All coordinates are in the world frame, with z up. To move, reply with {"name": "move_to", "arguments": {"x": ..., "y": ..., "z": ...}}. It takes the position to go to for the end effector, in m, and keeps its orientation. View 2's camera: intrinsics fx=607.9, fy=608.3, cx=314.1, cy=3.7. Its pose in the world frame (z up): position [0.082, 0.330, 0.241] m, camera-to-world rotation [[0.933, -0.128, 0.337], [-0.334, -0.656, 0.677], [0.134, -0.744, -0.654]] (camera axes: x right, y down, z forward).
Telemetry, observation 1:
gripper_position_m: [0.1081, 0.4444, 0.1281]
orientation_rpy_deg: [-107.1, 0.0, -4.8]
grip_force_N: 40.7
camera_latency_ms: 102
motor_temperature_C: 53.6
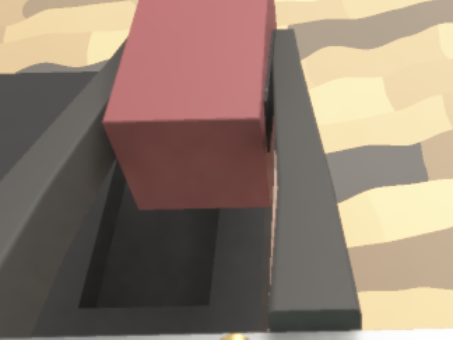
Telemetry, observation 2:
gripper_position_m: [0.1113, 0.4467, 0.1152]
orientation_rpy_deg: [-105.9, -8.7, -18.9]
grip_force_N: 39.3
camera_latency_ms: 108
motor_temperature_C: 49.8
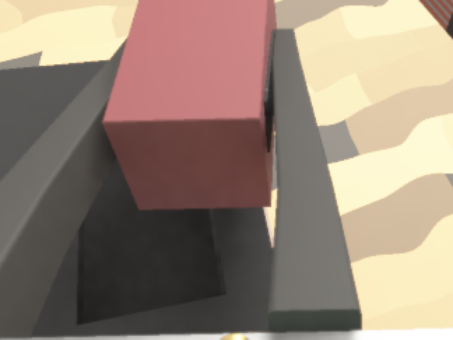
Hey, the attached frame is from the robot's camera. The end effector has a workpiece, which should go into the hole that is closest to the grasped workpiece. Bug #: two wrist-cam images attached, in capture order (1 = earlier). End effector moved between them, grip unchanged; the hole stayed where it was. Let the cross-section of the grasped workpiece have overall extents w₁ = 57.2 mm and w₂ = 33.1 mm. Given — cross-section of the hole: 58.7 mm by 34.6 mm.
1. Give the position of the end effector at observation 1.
[0.1081, 0.4444, 0.1281]
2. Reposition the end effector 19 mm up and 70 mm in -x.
{"name": "move_to", "arguments": {"x": 0.0413, "y": 0.4467, "z": 0.1342}}
